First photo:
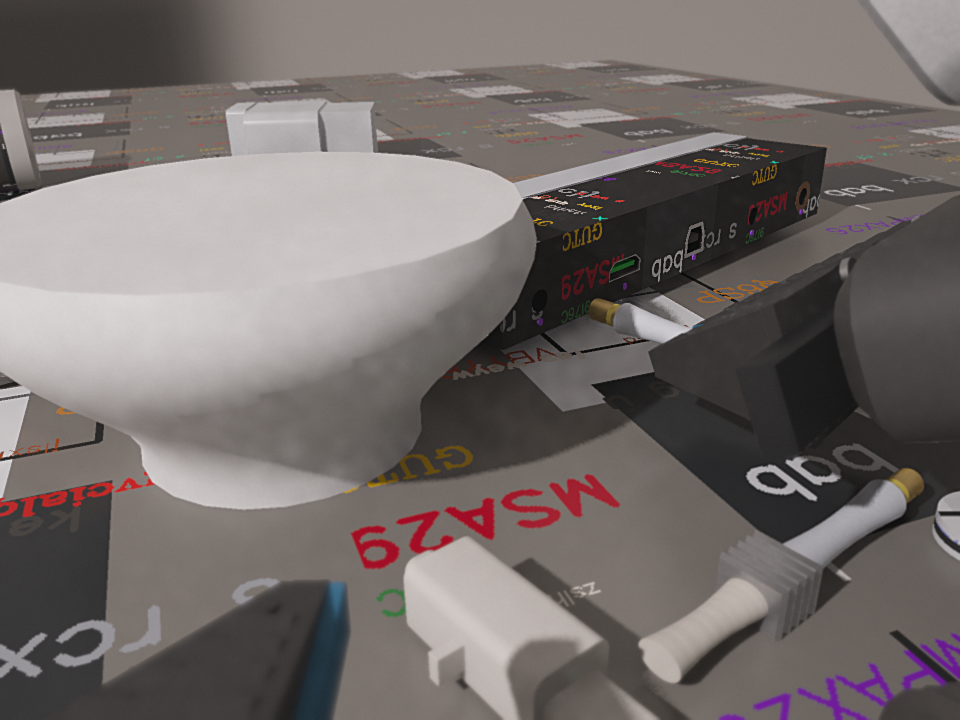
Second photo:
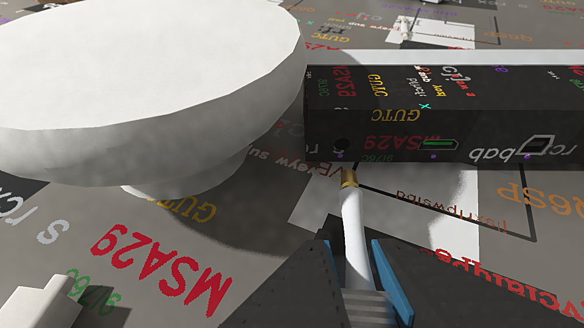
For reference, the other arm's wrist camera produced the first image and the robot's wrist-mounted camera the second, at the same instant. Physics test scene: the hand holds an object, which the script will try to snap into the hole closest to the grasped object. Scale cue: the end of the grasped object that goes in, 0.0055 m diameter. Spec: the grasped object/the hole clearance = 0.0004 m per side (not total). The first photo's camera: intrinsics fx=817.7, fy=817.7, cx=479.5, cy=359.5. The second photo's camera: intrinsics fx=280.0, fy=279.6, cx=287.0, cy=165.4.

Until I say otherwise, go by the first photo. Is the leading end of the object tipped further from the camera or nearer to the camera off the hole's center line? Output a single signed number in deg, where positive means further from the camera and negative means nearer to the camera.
3.3

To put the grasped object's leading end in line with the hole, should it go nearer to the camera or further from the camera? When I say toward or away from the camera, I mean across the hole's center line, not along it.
Further

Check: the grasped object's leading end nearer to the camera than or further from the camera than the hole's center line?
Nearer

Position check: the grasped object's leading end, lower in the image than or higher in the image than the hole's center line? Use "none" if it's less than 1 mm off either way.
Higher
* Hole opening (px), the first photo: (539, 300)
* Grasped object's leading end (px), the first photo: (595, 308)
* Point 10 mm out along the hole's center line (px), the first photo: (569, 310)
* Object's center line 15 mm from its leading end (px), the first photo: (644, 325)
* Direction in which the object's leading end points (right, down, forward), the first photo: [-0.66, -0.30, 0.69]
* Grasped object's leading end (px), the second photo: (348, 174)
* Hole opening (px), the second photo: (342, 144)
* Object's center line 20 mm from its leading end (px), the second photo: (353, 224)
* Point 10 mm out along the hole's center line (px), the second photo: (345, 162)
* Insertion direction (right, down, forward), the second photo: [0.02, -0.71, 0.70]
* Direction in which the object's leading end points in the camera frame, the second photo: [0.08, -0.70, 0.71]
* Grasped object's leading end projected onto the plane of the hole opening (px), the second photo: (341, 138)
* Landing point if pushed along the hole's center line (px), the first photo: (538, 291)

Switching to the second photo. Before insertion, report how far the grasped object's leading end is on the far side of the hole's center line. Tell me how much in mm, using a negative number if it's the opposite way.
-2.8
